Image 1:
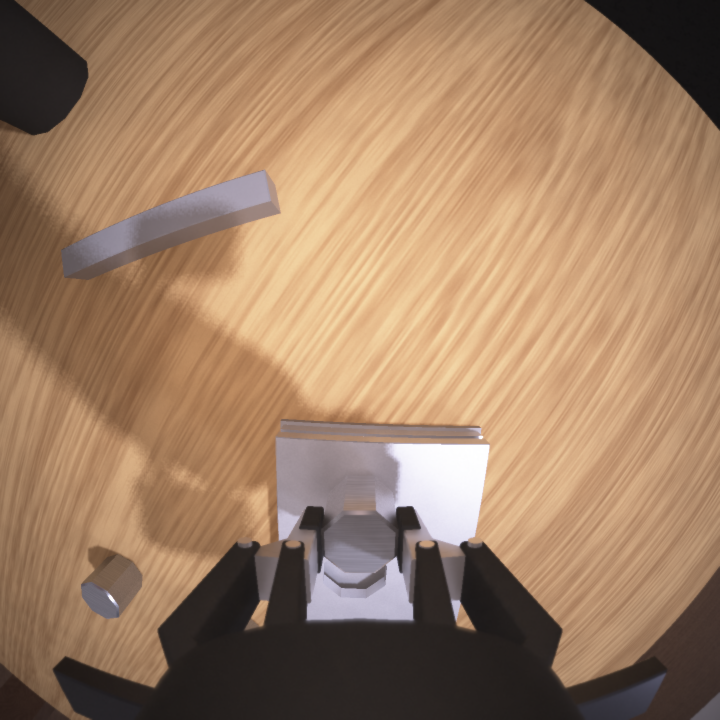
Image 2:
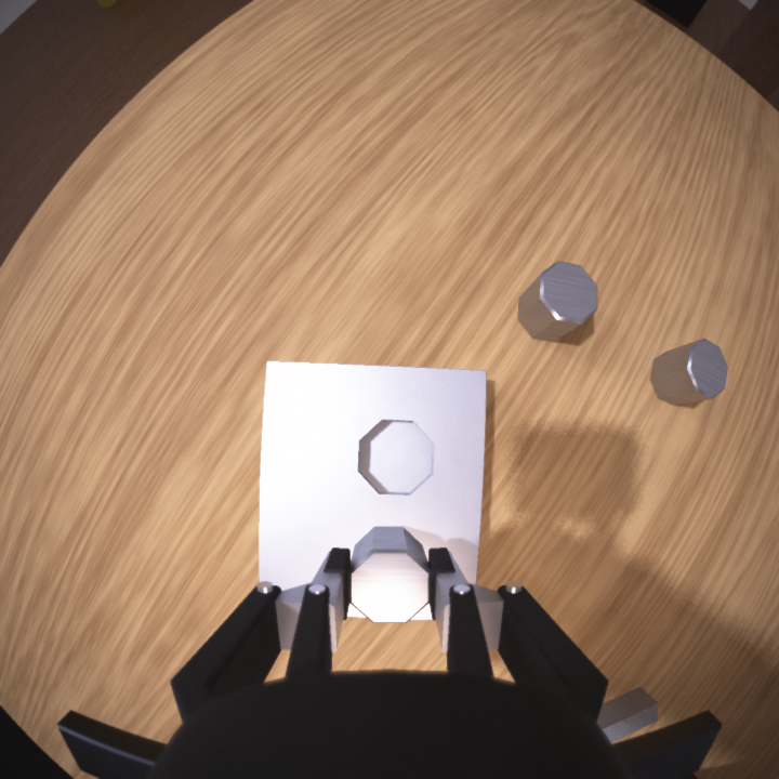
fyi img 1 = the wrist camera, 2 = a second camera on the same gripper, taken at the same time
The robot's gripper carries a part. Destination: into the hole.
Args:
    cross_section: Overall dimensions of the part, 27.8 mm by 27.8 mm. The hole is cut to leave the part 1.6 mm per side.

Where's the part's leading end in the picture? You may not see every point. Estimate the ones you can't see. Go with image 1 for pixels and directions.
[361, 502]

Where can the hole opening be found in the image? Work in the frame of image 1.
[354, 575]

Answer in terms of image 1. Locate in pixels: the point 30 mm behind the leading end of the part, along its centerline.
[359, 537]

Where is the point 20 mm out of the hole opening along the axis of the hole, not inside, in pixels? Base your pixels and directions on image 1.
[354, 601]

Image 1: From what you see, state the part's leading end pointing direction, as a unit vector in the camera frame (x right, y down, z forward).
[0.02, -0.09, 1.00]

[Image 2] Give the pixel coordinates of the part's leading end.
[388, 557]

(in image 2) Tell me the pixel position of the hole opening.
[396, 457]

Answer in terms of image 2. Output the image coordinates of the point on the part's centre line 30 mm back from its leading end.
[389, 582]

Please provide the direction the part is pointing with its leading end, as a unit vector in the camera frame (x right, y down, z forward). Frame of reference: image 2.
[-0.02, 0.09, 1.00]

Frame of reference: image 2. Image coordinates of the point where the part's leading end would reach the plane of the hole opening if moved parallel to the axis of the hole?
[388, 557]

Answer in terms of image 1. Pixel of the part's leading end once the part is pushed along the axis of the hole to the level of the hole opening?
[361, 502]

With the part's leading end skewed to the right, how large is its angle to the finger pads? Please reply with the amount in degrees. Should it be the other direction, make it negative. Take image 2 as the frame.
-1

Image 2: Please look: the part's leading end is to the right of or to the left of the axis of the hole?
left

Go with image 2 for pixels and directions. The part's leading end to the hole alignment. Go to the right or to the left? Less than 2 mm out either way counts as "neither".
right

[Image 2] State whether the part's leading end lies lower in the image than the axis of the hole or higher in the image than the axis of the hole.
lower

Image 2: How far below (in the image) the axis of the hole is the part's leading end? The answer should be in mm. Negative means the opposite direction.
42.1

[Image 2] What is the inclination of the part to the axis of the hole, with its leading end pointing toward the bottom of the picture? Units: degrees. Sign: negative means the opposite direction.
-1

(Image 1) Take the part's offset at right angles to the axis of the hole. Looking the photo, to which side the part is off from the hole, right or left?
Right
